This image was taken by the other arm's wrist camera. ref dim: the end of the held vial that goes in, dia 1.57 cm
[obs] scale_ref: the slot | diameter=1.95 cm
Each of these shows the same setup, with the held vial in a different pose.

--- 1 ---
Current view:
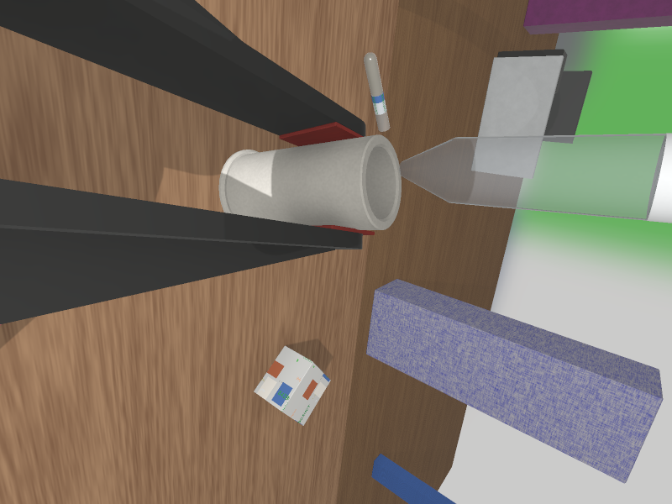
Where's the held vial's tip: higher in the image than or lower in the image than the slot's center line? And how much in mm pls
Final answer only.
3 mm higher
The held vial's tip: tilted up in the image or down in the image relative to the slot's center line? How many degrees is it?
7° up
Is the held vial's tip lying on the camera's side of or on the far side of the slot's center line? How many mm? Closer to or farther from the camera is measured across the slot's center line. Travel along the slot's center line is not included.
1 mm to the far side
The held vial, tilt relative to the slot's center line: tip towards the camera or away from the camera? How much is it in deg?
6° away
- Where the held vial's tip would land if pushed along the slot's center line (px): (385, 170)

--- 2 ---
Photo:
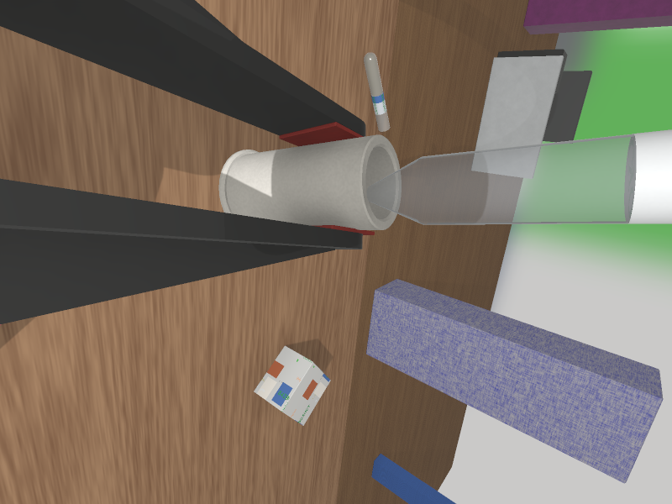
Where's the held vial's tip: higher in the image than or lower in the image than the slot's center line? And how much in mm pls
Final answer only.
3 mm lower
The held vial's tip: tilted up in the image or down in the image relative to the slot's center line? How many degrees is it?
0°
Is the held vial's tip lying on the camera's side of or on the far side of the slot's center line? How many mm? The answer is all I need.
9 mm to the camera's side
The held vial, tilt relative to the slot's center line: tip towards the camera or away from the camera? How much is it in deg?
0°
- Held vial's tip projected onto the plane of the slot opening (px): (369, 194)

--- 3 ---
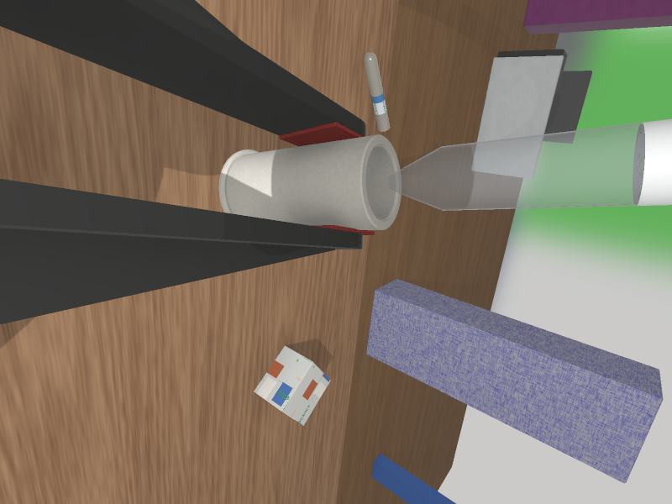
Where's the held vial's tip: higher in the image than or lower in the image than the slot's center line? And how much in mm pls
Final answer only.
0 mm
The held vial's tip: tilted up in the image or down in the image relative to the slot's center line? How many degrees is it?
0°
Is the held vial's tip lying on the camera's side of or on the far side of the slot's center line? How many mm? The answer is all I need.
0 mm
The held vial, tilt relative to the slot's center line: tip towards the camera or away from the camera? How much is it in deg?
0°
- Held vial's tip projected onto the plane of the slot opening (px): (383, 183)

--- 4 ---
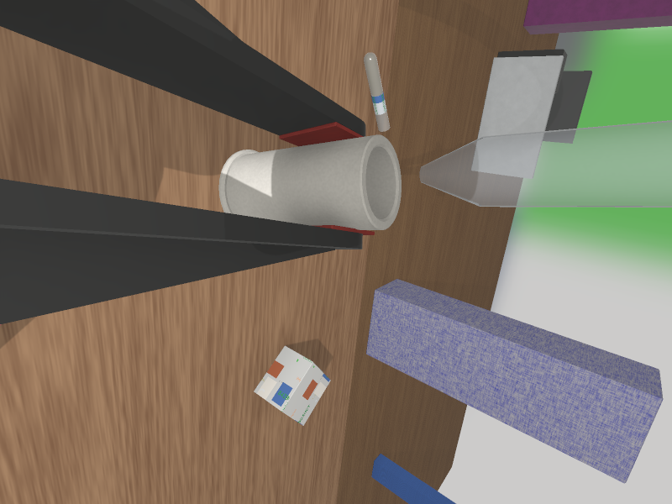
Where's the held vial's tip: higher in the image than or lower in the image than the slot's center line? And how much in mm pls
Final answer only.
1 mm higher
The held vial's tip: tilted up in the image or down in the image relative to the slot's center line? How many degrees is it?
2° up
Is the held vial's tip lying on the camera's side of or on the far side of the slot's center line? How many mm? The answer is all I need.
3 mm to the camera's side
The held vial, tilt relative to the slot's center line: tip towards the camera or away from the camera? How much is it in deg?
2° towards
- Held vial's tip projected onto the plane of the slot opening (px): (378, 178)

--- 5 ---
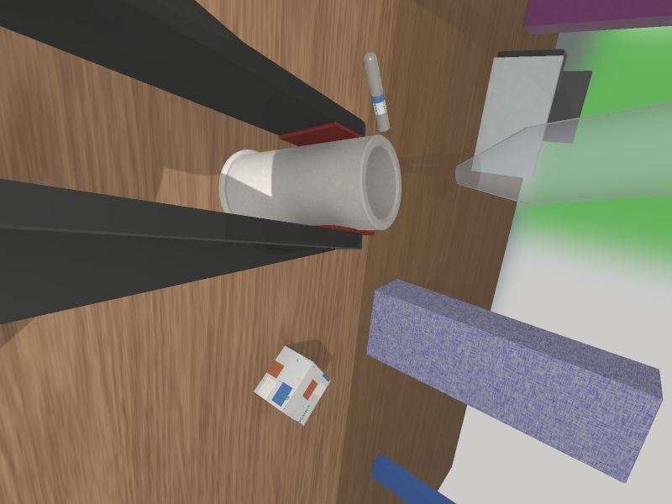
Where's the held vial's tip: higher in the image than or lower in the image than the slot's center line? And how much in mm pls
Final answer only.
1 mm higher
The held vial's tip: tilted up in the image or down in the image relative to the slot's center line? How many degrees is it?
3° down
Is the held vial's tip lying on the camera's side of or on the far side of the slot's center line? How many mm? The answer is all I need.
7 mm to the camera's side
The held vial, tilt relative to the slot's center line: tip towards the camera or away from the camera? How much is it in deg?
2° towards
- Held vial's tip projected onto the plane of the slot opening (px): (371, 181)

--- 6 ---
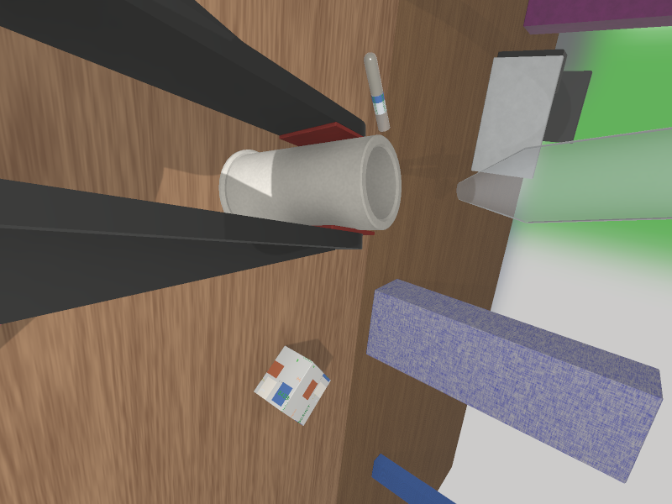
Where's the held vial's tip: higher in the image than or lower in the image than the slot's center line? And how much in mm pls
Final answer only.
3 mm lower
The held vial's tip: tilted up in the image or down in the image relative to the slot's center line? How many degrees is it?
2° down
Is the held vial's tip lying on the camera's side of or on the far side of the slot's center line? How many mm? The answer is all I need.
5 mm to the camera's side
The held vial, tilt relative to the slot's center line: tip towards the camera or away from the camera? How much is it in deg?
4° away
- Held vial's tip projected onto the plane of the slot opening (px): (376, 195)

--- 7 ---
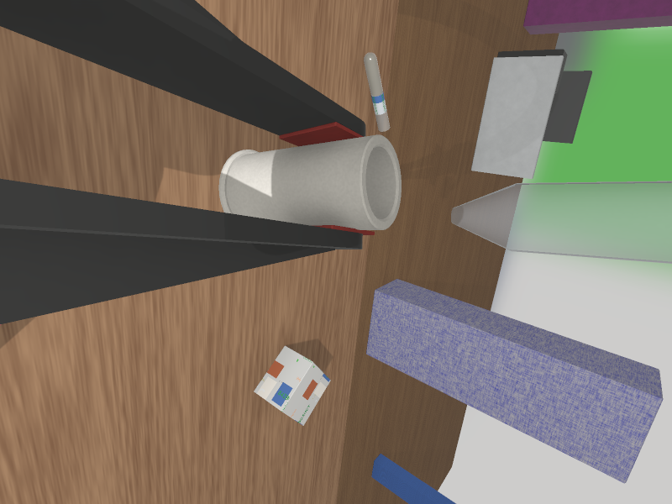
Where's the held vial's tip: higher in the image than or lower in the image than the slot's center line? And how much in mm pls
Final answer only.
9 mm lower
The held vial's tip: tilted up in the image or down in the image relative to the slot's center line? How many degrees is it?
3° up
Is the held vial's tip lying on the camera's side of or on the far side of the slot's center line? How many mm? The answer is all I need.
1 mm to the far side
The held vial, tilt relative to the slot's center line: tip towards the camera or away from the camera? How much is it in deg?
1° away
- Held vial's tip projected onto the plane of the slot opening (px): (386, 216)

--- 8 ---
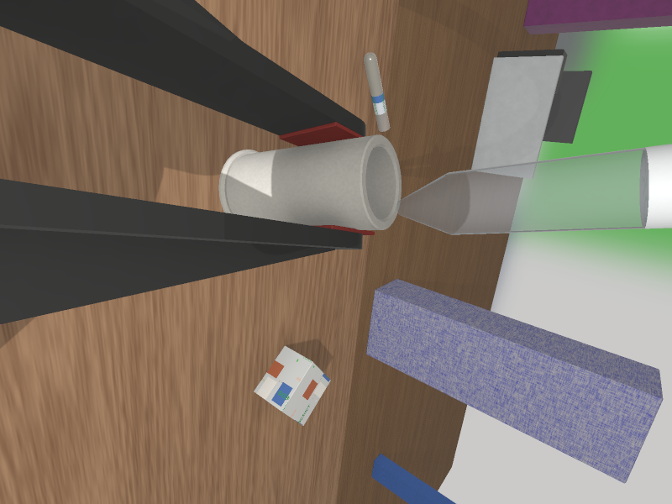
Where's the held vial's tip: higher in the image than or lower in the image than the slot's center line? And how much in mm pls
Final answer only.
7 mm lower
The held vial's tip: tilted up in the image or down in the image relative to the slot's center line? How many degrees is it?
3° down
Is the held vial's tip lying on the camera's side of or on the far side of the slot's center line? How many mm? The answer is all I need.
2 mm to the far side
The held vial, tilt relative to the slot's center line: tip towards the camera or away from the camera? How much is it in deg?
2° away
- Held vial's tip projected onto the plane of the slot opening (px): (388, 208)
